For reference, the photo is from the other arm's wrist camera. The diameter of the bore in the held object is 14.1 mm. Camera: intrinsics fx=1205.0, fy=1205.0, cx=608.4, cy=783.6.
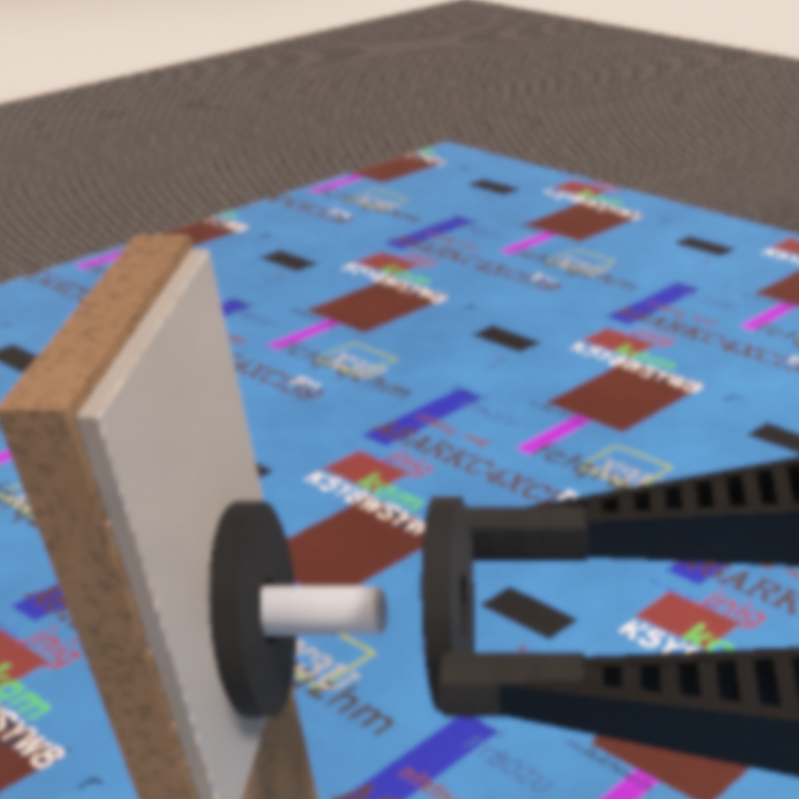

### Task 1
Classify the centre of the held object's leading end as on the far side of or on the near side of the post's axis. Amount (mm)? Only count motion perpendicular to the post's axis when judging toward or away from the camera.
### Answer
Hard to tell from this view: somewhere between 11.0 mm to the near side and 5.0 mm to the far side. I'd look again from closer, or from another side.

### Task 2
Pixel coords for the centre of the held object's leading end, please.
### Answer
(437,605)

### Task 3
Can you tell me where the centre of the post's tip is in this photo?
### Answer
(384,610)

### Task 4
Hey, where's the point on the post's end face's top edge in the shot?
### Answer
(383,590)

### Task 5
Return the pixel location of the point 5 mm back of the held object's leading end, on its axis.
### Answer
(460,605)

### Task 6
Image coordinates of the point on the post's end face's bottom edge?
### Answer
(384,629)

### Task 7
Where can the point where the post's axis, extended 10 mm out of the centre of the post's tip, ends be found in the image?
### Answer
(430,610)

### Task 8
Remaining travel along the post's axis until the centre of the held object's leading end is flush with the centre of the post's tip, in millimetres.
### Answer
11.6 mm

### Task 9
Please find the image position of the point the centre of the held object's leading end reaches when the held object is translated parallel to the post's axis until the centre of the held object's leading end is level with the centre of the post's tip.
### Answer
(383,606)
